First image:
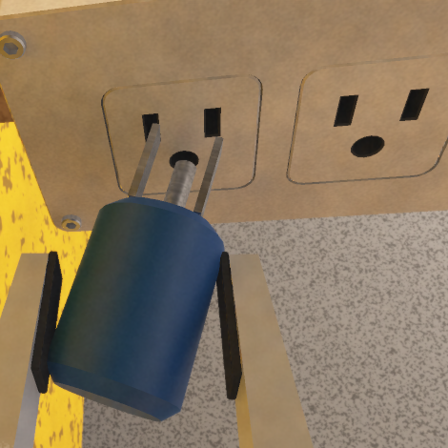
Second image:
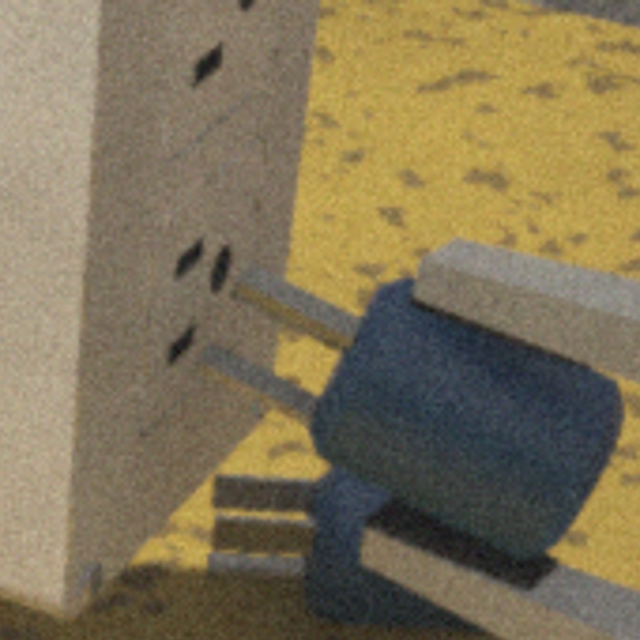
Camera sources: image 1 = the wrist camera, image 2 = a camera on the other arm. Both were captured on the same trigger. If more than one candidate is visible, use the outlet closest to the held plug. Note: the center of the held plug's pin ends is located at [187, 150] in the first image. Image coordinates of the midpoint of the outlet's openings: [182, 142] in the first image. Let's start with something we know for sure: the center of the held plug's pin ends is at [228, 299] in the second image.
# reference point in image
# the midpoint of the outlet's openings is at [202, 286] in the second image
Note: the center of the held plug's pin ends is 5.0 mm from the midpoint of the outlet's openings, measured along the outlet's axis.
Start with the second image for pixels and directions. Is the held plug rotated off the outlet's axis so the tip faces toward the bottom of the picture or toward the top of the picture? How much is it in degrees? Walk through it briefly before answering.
Tip at [228, 299]
50 mm back along its center line: [563, 467]
If it were straight, that would be at [586, 405]
The difference has a component of 68.0 px toward the bottom of the picture
At about 7.95 px/mm, that's 68.0 / 7.95 = 8.6 mm
Its tail end leans asin(8.6 / 50) = 10° that way, so its tip points toward the top of the picture
=> 10 degrees up
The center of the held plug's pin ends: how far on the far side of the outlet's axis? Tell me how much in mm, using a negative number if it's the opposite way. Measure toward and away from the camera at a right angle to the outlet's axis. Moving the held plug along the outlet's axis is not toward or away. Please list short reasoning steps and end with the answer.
The second image: tip at [228, 299], outlet at [202, 286]
The first image: tip at [187, 150], outlet at [182, 142]
Let g be the gap along the axis, d the offset away from the second image's camera, and s the offset downward in the second image
s ≈ 0.6 mm
In the second image it looks 3.8 mm out along the axis: 0.94 g + 0.35 d = 3.8
In the first image it looks 0.8 mm across the axis (right is positive): -0.5 d - 0.87 s = 0.8
Solving: g = 5.0 mm, d = -2.6 mm
=> -2.6
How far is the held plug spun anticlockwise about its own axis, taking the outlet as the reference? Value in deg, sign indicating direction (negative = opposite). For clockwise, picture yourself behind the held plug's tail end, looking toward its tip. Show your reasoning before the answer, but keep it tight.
Across its tip, its midline runs from [206, 342] to [250, 254]
Matched to the outlet, that would run from [207, 340] to [249, 256]
So it's rolled about 5° clockwise
=> -5
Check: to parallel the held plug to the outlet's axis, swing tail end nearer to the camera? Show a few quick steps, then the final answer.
If it were straight, the held plug would be seen about 70° from end-on
It's seen about 90° from end-on
Its tail end leans 90 - 70 = 20° further from the camera, so its tip points nearer to the camera
=> yes
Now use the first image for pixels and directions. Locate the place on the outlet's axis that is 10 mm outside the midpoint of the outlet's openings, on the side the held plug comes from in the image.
[184, 177]
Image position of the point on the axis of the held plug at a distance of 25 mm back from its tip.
[152, 258]
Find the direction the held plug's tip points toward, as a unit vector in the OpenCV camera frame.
[0.33, -0.89, 0.33]
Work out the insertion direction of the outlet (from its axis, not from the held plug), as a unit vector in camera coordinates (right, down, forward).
[0.06, -0.81, 0.58]
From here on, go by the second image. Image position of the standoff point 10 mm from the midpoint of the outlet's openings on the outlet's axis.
[269, 306]
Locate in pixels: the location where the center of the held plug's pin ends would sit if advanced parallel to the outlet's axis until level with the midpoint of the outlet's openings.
[194, 289]
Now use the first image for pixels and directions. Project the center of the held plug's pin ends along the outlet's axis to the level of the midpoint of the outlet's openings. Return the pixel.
[186, 133]
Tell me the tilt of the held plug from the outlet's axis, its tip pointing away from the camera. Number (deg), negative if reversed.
-12
